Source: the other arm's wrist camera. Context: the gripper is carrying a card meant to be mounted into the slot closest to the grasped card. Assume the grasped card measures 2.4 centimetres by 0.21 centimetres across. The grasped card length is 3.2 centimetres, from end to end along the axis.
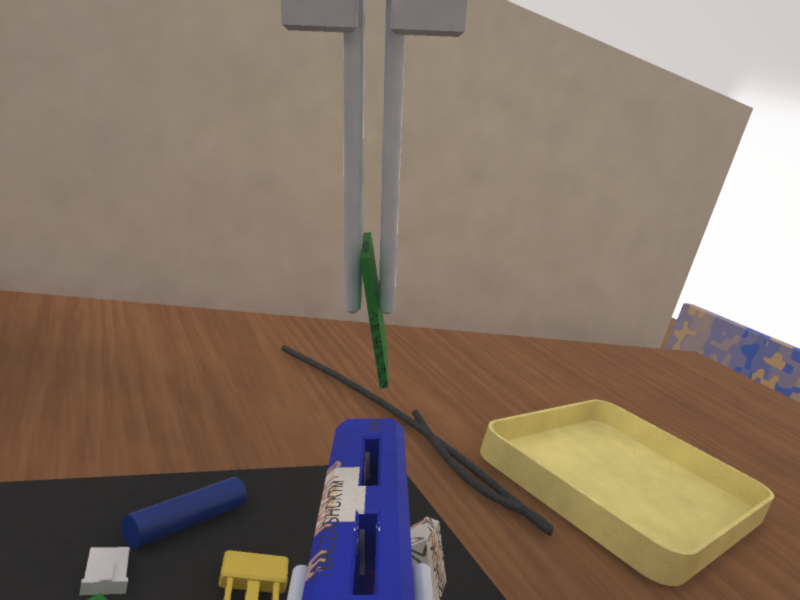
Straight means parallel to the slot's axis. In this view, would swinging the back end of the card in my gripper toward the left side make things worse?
Yes

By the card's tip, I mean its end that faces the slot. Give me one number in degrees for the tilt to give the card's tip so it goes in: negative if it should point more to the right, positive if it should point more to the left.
+7°

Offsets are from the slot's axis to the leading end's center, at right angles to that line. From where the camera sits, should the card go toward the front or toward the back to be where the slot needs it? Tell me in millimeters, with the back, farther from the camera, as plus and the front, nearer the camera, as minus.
-2.8 mm

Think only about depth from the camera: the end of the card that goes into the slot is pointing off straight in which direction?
Away from the camera

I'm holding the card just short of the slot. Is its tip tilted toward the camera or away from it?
Away from the camera.

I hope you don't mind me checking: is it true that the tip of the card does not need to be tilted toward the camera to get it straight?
No

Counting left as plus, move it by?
3.6 mm

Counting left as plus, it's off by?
-3.6 mm
